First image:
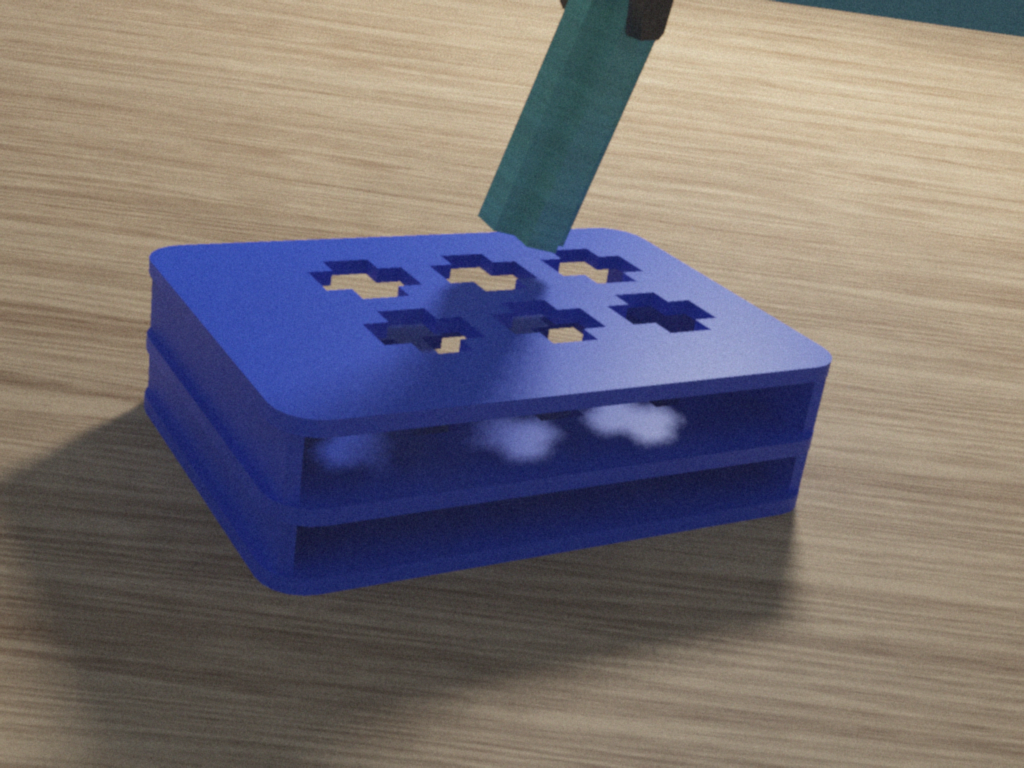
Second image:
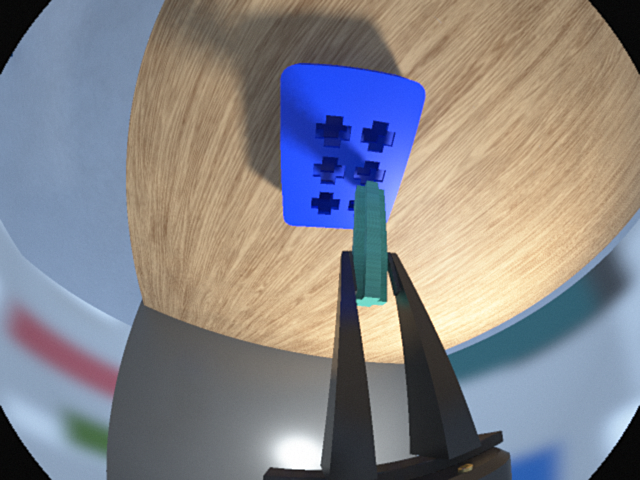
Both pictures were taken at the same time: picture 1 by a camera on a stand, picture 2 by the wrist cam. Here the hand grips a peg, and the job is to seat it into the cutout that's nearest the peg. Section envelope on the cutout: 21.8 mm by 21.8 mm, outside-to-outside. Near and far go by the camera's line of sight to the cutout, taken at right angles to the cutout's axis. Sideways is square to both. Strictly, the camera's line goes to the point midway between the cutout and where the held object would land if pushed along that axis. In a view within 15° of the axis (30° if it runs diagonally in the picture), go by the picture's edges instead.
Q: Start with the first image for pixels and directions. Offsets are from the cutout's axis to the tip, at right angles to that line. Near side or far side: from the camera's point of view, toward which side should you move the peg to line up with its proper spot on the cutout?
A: Near side
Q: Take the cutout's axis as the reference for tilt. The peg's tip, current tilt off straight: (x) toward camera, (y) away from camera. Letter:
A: x
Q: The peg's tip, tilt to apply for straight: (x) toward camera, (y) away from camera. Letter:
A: y
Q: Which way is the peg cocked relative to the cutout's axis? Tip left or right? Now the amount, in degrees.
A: Left, 14.8°
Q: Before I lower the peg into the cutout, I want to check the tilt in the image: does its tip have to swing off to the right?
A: Yes
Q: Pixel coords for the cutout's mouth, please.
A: [483, 271]
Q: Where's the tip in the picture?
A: [520, 231]
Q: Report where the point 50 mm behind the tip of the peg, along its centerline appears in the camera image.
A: [613, 18]
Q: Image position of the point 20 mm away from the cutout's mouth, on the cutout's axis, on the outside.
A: [495, 184]
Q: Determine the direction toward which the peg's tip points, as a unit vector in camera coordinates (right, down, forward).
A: [-0.39, 0.85, 0.35]
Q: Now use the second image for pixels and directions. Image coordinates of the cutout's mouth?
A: [369, 174]
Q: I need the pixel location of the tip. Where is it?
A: [369, 191]
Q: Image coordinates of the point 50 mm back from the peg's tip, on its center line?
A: [369, 257]
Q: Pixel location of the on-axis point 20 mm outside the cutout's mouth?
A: [375, 190]
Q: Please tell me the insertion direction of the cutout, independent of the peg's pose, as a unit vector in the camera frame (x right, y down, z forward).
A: [0.00, -0.73, 0.68]
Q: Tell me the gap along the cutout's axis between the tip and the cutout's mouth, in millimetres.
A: 9.2 mm
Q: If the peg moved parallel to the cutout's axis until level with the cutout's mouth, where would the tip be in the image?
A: [367, 183]
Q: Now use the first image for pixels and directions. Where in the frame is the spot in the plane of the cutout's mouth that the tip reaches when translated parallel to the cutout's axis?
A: [514, 270]
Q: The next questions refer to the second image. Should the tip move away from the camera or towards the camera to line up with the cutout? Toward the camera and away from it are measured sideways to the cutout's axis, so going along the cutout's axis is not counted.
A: Towards
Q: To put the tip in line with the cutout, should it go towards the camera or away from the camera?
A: Towards
